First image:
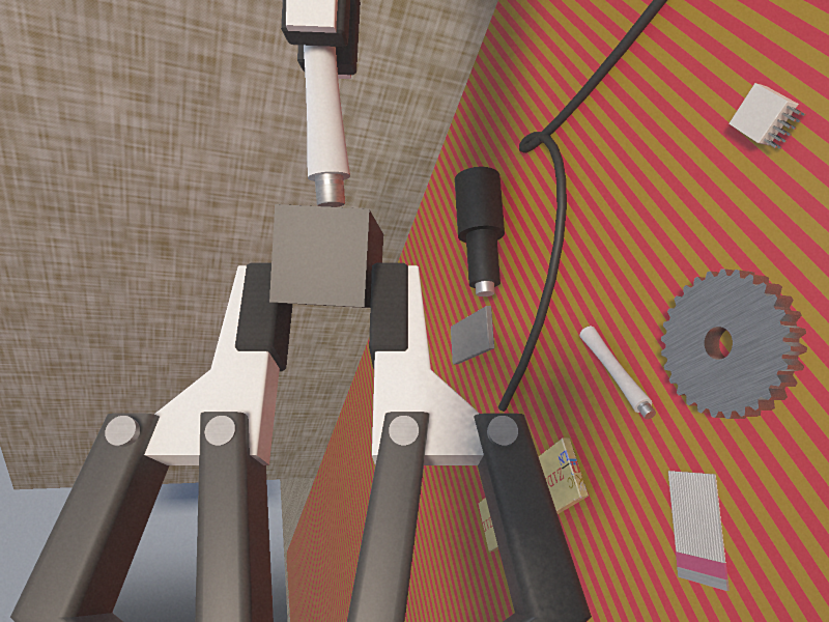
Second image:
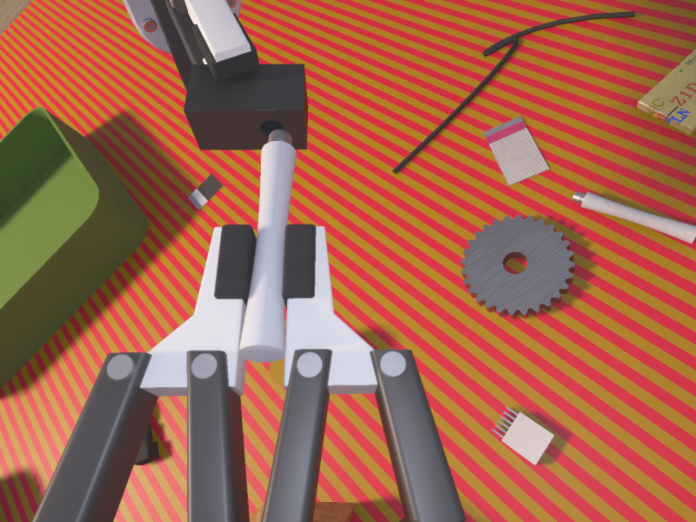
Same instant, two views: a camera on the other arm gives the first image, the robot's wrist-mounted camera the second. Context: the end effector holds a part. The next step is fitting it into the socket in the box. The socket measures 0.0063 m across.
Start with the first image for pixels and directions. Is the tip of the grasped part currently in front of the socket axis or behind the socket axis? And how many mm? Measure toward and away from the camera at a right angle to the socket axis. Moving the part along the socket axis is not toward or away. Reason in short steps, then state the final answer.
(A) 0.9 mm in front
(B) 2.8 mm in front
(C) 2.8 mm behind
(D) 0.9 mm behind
The first image: leading end at (331, 204), socket at (338, 226)
The second image: leading end at (280, 137), socket at (272, 129)
Let g be the gap along the axis, d the offset away from the first image's camera, and s the offset to the right in the first image
s ≈ -1.7 mm
In the first image it looks 4.2 mm out along the axis: 0.99 g - 0.14 d = 4.2
In the second image it looks 2.1 mm across the axis (right is positive): 0.94 d + 0.34 s = 2.1
Solving: g = 4.6 mm, d = 2.8 mm
=> C
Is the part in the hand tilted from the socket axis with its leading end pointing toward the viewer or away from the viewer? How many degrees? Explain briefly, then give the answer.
Leading end at (331, 204)
30 mm back along its center line: (320, 59)
If it were straight, that would be at (339, 58)
The difference has a component of 1.6 px away from the viewer
At about 2.1 px/mm, that's 1.6 / 2.1 = 0.8 mm
Its back end leans asin(0.8 / 30) = 2° that way, so its leading end points toward the viewer
=> Toward, 2 degrees
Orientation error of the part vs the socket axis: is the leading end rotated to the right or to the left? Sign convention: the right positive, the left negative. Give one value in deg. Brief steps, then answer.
Leading end at (331, 204)
30 mm back along its center line: (320, 59)
If it were straight, that would be at (339, 58)
The difference has a component of 18.7 px to the left
At about 4.95 px/mm, that's 18.7 / 4.95 = 3.8 mm
Its back end leans asin(3.8 / 30) = 7° that way, so its leading end points to the right
=> 7
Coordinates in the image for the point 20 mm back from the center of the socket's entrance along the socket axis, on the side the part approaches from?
(343, 126)
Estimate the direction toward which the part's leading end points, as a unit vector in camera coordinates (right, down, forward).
[0.07, 1.00, -0.01]
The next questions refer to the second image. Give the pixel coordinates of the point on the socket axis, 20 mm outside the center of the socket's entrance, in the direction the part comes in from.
(268, 193)
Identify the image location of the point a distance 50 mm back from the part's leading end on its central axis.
(265, 313)
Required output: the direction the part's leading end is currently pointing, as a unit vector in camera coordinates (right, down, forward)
[-0.02, -0.84, 0.54]
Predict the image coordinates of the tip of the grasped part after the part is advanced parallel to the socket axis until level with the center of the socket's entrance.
(281, 123)
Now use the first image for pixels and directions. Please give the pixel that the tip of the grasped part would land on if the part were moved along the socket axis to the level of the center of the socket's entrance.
(329, 227)
